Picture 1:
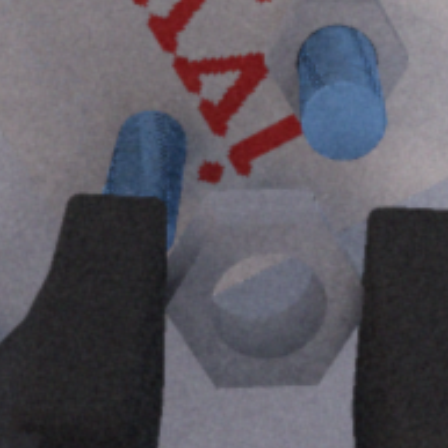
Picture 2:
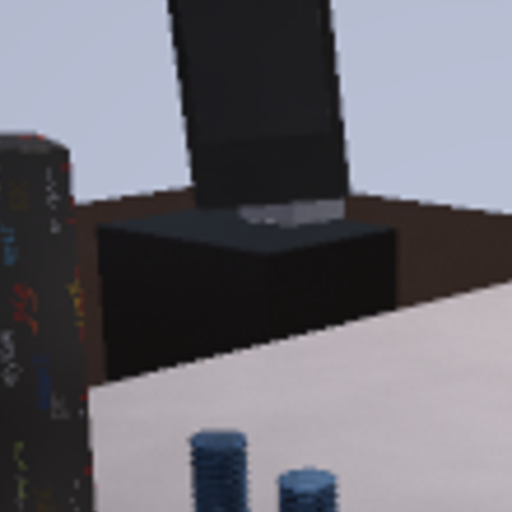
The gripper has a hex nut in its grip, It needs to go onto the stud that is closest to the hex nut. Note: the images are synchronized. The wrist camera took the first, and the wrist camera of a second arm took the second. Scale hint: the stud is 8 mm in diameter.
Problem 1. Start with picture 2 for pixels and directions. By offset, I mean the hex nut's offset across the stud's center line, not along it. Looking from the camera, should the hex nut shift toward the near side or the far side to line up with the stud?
Near side
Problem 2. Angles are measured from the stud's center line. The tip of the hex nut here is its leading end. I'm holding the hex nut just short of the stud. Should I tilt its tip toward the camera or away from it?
Toward the camera.
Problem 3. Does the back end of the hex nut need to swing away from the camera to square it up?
Yes
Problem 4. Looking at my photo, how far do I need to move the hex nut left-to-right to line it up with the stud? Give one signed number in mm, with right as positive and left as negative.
+0.8 mm
